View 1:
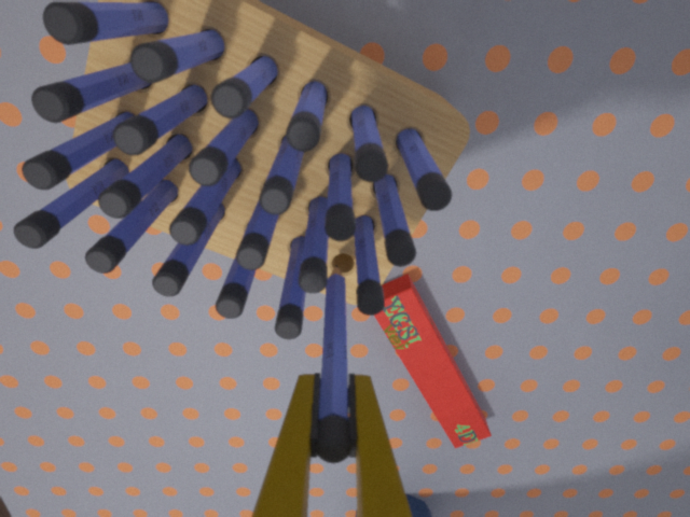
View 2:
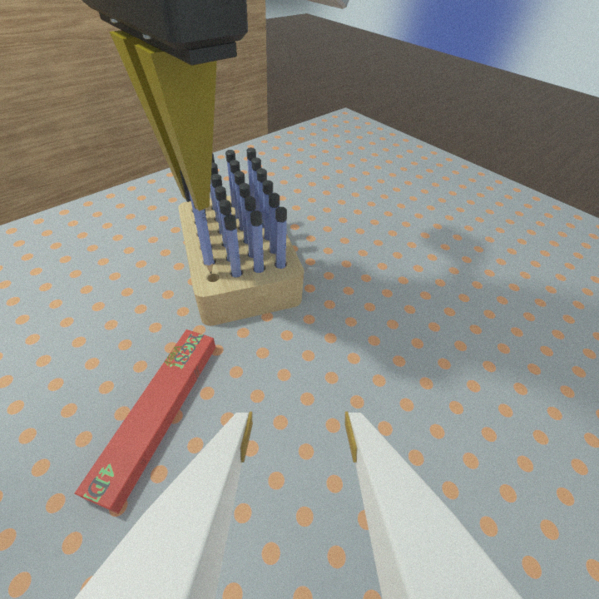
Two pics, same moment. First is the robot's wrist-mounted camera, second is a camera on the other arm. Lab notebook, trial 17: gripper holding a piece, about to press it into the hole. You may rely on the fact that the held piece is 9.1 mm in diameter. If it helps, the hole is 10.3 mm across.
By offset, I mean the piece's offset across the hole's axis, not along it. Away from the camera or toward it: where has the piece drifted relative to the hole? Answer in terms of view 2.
Away from it

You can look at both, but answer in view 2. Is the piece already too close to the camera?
No

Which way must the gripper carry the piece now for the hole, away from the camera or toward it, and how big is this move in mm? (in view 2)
Toward the camera, 2.7 mm.

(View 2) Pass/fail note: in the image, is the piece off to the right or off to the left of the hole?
Off to the left

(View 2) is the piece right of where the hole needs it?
no
